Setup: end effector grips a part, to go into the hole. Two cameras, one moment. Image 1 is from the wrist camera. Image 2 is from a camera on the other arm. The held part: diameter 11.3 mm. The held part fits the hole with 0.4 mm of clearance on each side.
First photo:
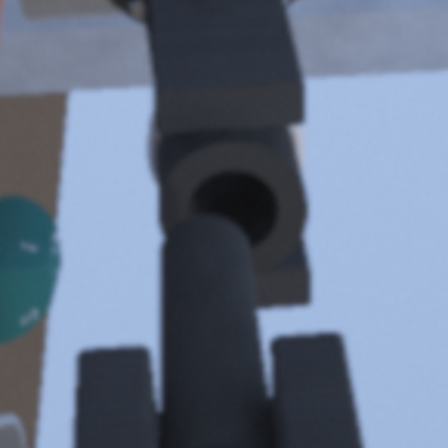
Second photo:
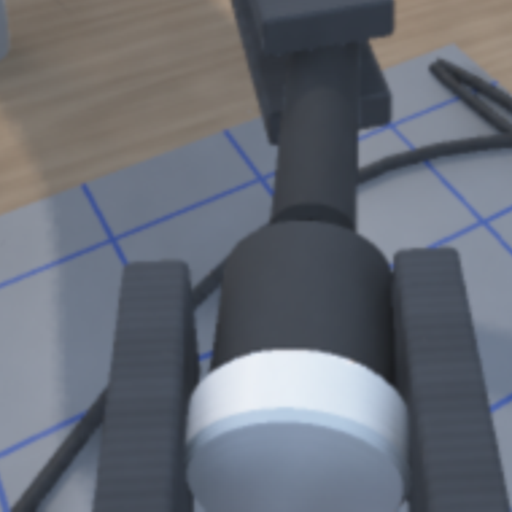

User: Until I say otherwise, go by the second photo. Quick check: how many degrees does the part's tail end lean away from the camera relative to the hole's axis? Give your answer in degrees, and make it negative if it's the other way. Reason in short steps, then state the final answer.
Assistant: Tip at (311, 242)
30 mm back along its center line: (322, 80)
If it were straight, that would be at (322, 80)
The difference has a component of 0.1 px further from the camera
At about 4.97 px/mm, that's 0.1 / 4.97 = 0.0 mm
Its tail end leans asin(0.0 / 30) = 0° that way
Answer: 0
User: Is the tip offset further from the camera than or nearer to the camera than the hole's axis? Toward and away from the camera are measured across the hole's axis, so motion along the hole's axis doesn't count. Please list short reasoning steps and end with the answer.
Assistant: The second photo: tip at (311, 242), hole at (308, 278)
The first photo: tip at (204, 249), hole at (233, 211)
Let g be the gap along the axis, d the offset away from the second photo's camera, and s the offset to the right in the second photo
s ≈ 0.1 mm
In the second photo it looks 4.4 mm out along the axis: 0.79 g - 0.61 d = 4.4
In the first photo it looks -4.2 mm across the axis (right is positive): -1.0 d - 0.01 s = -4.2
Solving: g = 8.8 mm, d = 4.2 mm
Answer: Further
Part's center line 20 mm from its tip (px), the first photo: (210, 347)
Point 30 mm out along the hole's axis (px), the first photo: (249, 351)
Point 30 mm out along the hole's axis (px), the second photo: (320, 100)
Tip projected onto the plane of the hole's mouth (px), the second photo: (307, 301)
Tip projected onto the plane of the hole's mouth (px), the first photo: (201, 214)
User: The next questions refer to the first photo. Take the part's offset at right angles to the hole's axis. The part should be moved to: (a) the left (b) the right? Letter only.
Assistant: b
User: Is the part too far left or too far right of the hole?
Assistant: left
